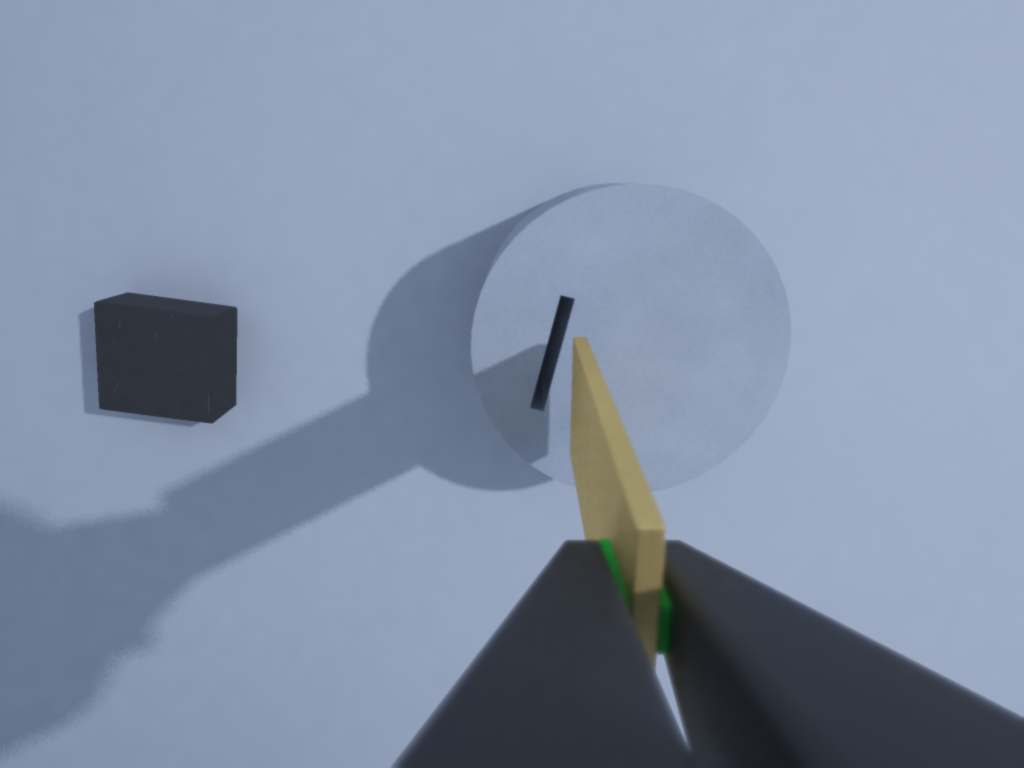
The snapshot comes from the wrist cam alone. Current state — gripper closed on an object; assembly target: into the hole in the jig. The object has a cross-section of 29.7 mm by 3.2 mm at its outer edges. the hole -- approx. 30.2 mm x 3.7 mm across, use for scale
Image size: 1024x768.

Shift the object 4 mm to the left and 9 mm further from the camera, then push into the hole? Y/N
No. That move goes the wrong way. Turn the object 14° clockwise, as seen from its tail end. Shift the object 4 mm to the left and 9 mm nearer to the camera. Then guide it straight in.
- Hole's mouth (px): x=551, y=354
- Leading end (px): x=577, y=396
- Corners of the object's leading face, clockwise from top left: x=572, y=336, x=586, y=336, x=582, y=453, x=569, y=453
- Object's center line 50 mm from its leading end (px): x=602, y=488
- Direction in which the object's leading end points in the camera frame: [0.01, -0.29, 0.96]
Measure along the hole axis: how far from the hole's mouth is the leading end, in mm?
Hard to tell from nearly end-on: about 2 to 20 mm. A side view would help.
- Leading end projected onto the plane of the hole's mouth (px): x=574, y=385
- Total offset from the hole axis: 10 mm
